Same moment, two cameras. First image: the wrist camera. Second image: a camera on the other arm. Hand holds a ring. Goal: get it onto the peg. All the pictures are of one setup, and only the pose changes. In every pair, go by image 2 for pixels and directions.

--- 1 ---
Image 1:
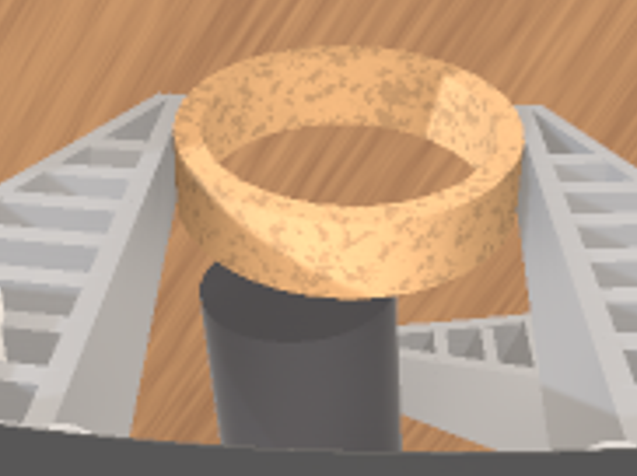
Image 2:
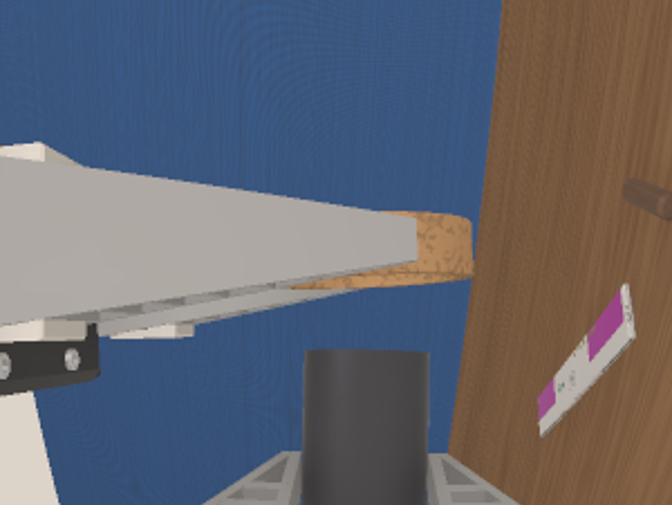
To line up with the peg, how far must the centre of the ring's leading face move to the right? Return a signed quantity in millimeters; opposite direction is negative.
+0.3
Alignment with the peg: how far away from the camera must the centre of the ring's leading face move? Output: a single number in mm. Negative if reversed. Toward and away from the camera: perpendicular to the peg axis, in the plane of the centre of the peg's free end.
+6.9
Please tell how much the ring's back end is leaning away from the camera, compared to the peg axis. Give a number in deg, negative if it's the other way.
-4
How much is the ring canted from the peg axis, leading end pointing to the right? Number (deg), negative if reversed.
+3
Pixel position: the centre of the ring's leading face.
(366, 281)

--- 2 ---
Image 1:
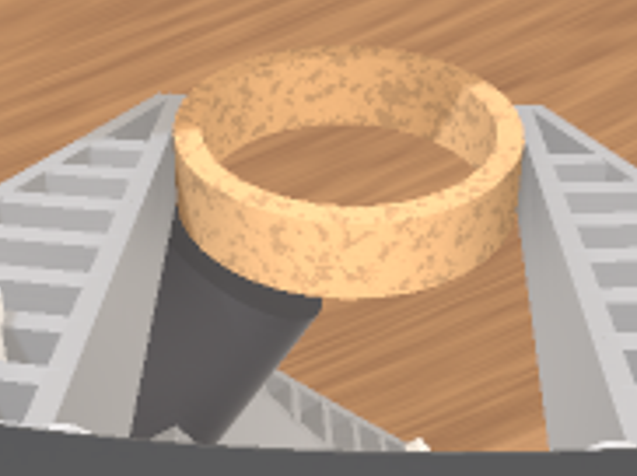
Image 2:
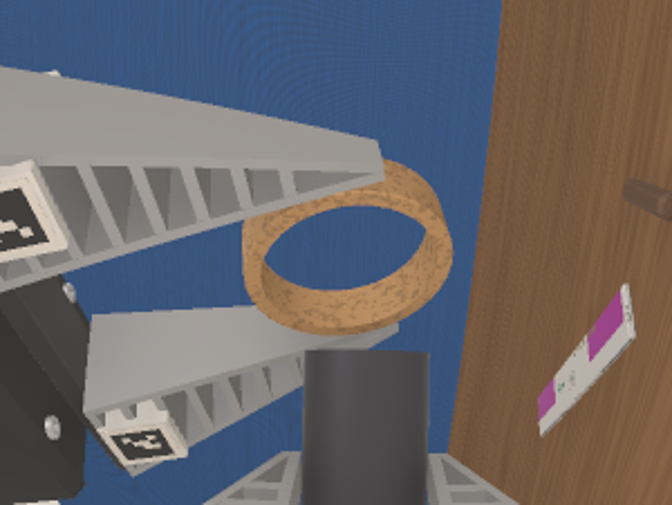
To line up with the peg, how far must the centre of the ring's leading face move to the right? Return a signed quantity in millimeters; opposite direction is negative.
+3.6
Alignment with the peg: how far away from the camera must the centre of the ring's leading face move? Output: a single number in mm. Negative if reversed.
+5.5
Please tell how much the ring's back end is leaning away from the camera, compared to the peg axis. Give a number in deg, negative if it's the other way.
+33
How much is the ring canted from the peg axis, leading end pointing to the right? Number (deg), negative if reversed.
+9
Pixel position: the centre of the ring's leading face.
(350, 271)

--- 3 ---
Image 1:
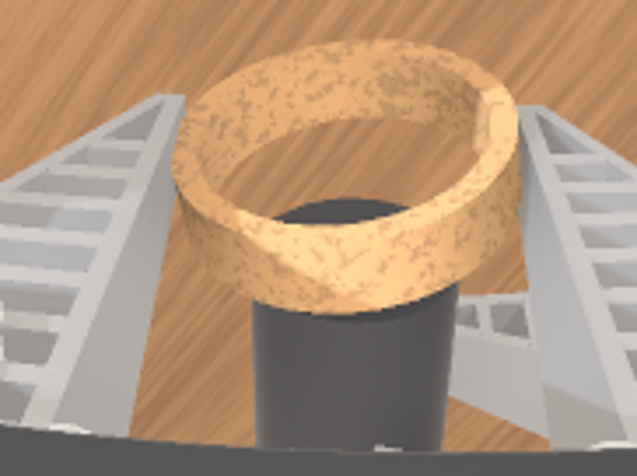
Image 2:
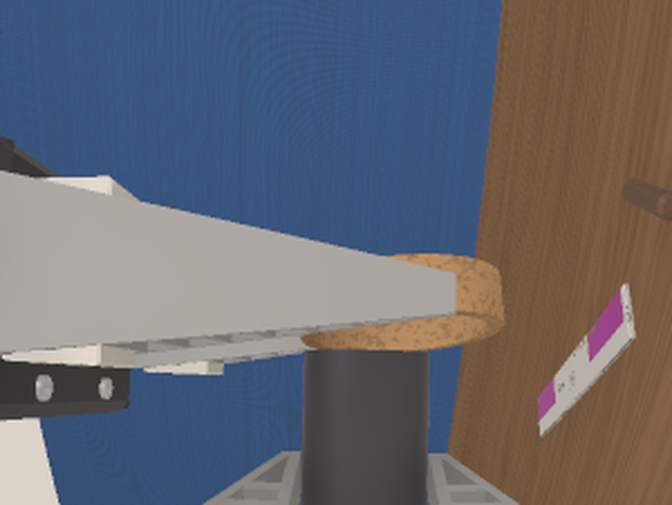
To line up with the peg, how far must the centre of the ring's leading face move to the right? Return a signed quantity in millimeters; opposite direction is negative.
-7.1
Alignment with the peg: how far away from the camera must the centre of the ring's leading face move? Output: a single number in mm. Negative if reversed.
-0.6
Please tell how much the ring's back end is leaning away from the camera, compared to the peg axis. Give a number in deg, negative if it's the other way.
+8
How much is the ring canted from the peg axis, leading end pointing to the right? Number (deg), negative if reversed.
+5
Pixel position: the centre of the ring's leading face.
(403, 335)

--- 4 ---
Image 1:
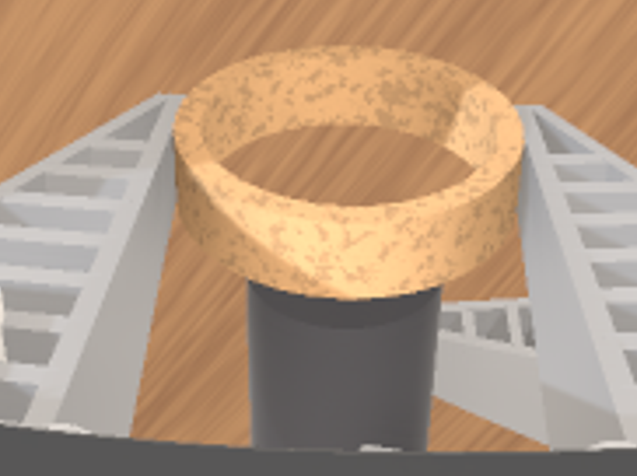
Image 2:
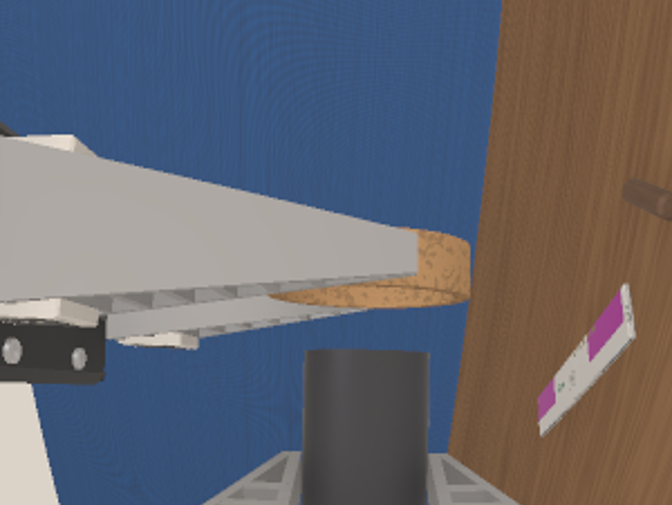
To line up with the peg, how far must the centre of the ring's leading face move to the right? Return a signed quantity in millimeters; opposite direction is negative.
0.0
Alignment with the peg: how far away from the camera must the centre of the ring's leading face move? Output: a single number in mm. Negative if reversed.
0.0
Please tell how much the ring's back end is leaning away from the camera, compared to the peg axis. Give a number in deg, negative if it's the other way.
0
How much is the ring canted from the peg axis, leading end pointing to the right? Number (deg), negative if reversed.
0
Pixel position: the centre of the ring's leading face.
(368, 297)

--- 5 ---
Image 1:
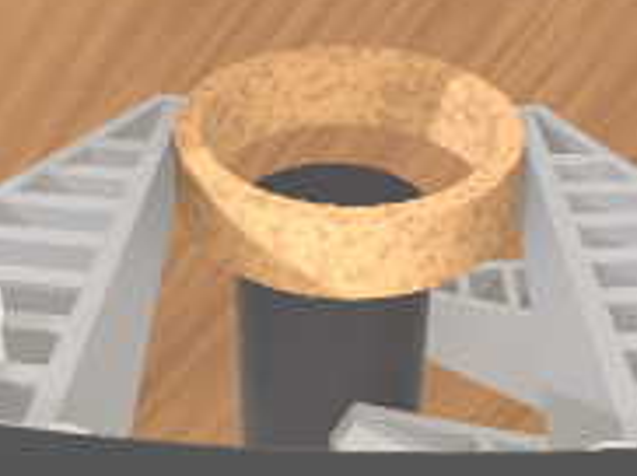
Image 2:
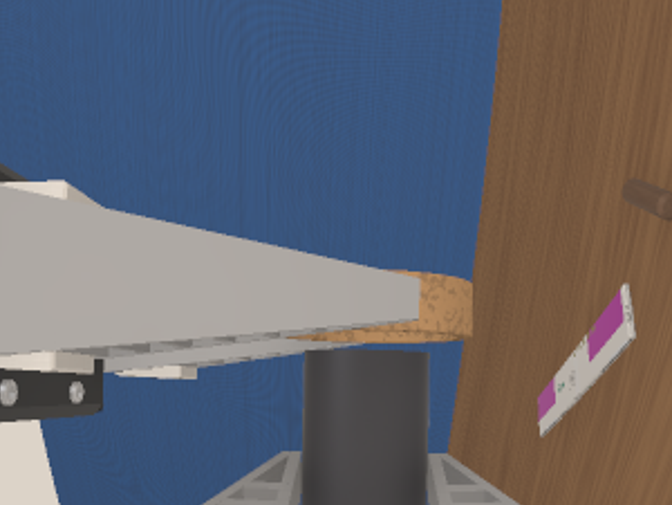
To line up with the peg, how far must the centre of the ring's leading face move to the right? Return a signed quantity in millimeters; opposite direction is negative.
-0.3
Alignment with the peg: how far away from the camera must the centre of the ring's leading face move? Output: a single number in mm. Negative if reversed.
+1.4
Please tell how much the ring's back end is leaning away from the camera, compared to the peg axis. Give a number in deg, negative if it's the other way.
0
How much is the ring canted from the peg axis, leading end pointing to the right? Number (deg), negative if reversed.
0
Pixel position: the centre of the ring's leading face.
(368, 337)

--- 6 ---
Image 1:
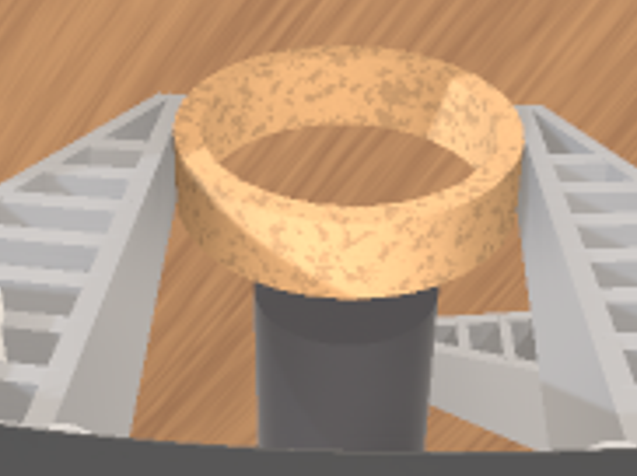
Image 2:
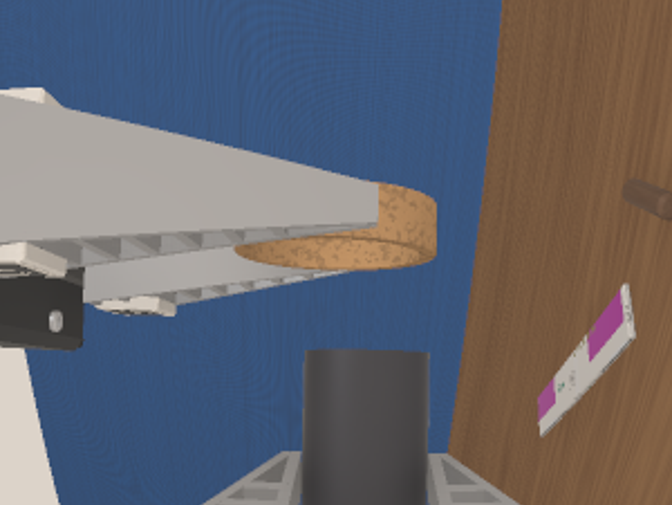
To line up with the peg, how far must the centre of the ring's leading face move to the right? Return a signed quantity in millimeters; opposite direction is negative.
+6.8
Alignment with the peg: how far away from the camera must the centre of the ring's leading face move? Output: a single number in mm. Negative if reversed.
-0.5
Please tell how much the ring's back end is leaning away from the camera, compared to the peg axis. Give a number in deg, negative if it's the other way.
0
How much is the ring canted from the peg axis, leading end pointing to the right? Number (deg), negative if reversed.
0
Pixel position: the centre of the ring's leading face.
(335, 255)
